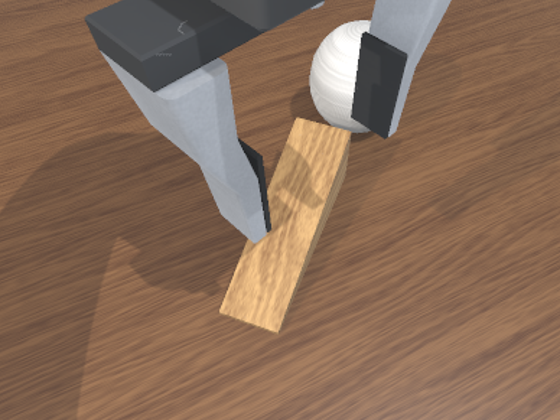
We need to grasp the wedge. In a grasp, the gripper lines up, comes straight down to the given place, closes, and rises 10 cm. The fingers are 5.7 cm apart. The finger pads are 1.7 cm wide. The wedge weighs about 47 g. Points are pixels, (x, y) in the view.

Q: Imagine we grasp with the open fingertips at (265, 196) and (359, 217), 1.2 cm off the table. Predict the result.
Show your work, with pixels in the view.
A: Way in: clear.
The fingers overlap it by 1.5 cm from their tips.
Width at the pads: 3.3 cm
Once gripped, the pads press on it head-on.
Weight: about 47 g
Center of mass: (298, 204), 0.0 cm horizontally from the middle of where it's gripped
The pads can hold that.
Answer: It's held firmly, and lifts cleanly.
